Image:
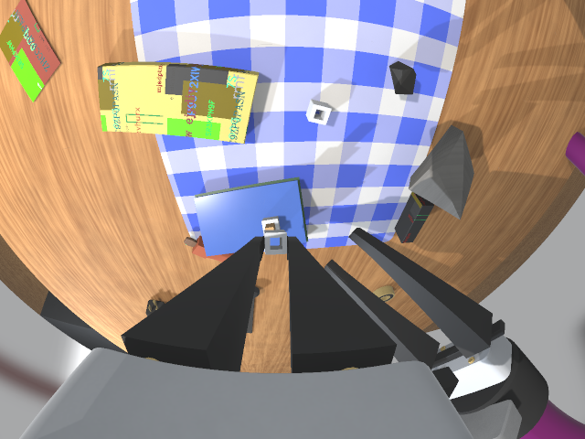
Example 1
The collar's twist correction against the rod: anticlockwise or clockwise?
The twist correction is anticlockwise.
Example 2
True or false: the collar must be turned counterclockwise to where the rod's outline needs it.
True
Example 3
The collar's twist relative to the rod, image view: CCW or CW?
CW
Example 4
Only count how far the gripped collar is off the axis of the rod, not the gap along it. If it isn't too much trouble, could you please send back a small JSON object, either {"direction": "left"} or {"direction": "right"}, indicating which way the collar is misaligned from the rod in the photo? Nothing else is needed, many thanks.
{"direction": "right"}
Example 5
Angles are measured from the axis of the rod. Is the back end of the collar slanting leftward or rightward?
It slants rightward.
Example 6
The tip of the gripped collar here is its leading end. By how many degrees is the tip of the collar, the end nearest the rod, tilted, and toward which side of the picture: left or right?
9° to the left
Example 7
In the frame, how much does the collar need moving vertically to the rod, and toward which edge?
1.4 mm, toward the bottom edge
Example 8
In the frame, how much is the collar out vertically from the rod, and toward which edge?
1.4 mm, toward the top edge
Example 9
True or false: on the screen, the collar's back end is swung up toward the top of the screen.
True
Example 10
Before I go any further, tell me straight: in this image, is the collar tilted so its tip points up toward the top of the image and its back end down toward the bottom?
No
